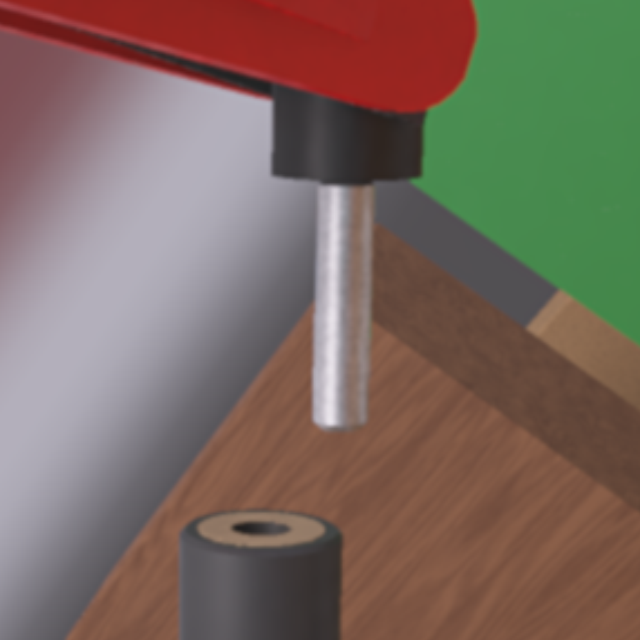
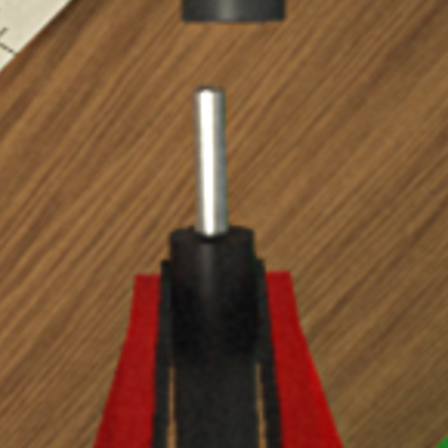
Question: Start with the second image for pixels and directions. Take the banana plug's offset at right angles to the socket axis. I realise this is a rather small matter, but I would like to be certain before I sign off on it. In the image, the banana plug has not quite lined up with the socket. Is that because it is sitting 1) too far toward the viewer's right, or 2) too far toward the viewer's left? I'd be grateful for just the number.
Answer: 2
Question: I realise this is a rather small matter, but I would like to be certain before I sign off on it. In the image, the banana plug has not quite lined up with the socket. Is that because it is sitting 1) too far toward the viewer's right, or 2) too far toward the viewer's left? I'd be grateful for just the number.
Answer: 2
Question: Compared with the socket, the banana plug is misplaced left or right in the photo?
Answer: Left
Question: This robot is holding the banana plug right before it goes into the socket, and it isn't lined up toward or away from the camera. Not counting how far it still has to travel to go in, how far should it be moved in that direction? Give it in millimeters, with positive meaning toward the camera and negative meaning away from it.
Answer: +4.7 mm
